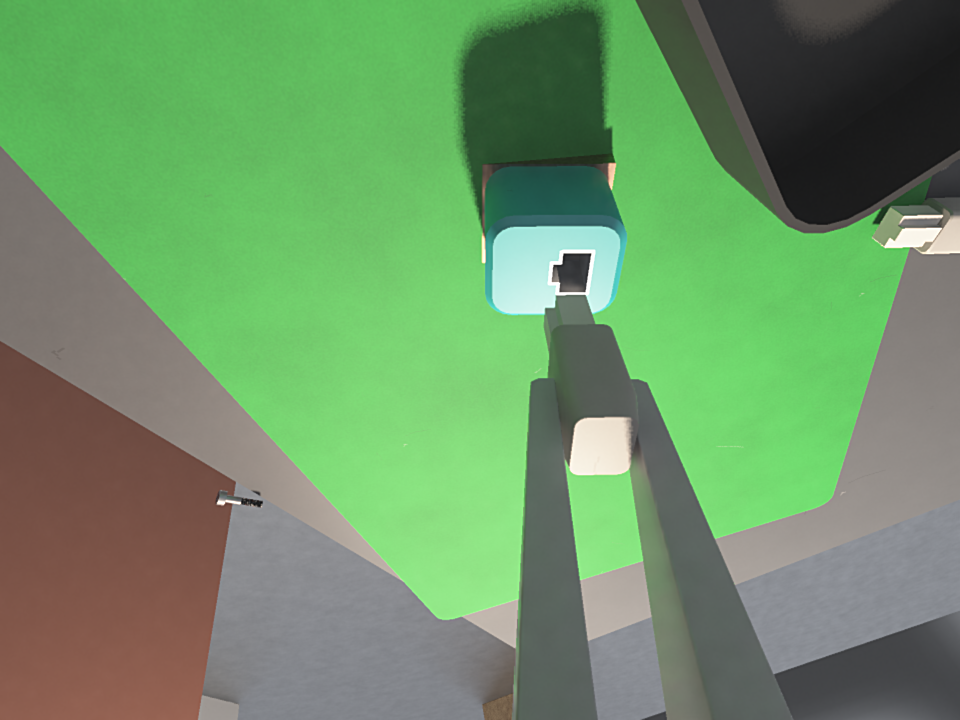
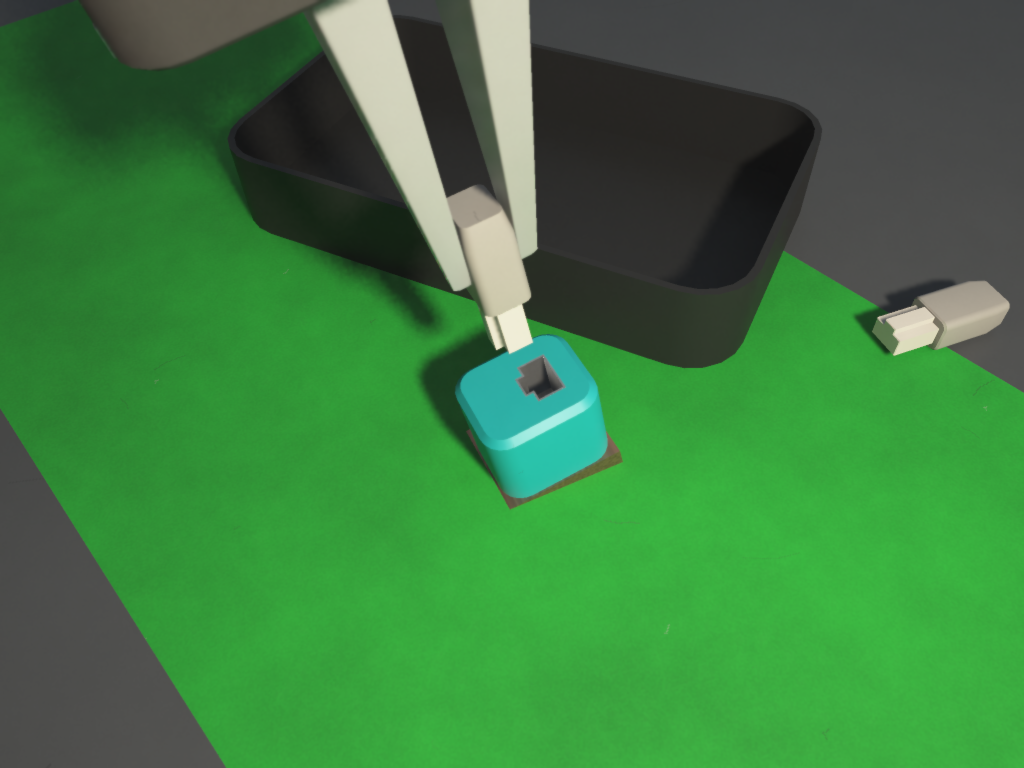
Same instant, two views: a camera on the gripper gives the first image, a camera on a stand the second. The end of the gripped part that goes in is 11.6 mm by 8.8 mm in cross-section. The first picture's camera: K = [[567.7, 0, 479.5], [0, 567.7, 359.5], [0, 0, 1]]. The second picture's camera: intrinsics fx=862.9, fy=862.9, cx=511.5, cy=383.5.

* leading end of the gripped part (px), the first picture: [568, 315]
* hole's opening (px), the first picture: [574, 273]
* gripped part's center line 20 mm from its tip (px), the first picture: [582, 370]
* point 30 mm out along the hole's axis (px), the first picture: [591, 353]
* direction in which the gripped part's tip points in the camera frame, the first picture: [-0.02, -0.60, 0.80]
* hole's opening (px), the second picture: [541, 377]
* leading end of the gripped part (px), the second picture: [511, 335]
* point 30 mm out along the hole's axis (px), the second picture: [521, 306]
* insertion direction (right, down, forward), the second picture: [0.19, 0.58, 0.80]
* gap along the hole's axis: 19 mm
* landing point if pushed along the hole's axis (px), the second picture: [525, 379]
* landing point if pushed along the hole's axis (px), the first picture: [559, 267]

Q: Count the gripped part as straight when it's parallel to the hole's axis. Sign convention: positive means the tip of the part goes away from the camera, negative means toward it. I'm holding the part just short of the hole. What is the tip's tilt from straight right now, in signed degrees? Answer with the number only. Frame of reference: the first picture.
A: 6

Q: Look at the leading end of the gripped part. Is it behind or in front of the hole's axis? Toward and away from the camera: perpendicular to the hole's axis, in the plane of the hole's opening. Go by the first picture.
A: in front

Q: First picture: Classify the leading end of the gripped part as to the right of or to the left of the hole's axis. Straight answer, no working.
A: left

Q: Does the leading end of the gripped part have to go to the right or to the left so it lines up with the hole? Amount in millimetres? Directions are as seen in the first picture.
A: 3 mm right
